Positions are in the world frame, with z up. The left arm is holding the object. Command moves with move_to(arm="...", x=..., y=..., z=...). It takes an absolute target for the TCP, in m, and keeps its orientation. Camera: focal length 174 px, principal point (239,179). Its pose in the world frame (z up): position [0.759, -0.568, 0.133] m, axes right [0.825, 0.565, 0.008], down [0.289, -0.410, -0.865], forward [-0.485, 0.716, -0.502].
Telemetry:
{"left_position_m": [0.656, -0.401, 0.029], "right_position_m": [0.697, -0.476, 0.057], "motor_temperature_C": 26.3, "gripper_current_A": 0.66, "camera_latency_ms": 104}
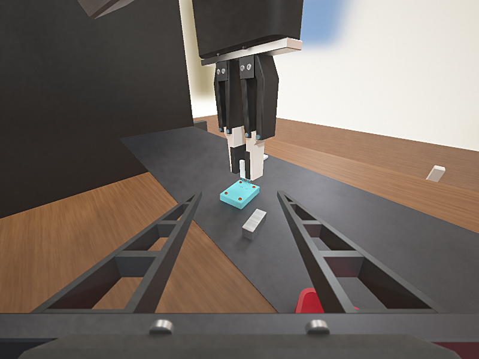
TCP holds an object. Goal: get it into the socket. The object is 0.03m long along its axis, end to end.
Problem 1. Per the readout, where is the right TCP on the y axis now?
-0.476 m
